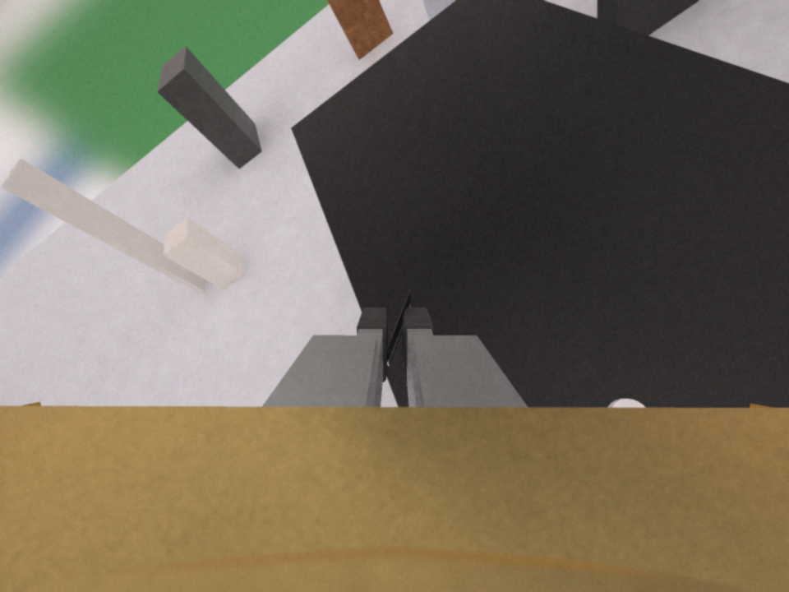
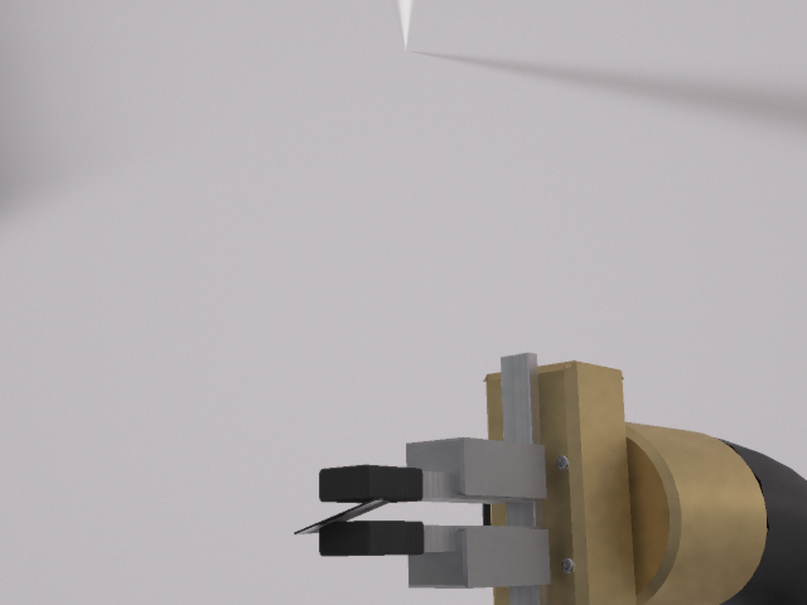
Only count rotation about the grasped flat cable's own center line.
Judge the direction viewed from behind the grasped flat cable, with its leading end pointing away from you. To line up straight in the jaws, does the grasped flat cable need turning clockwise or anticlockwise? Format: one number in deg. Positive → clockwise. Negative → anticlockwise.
-21
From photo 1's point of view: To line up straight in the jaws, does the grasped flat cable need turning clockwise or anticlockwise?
Anticlockwise
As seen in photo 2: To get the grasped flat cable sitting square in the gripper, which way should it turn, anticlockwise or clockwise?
Clockwise
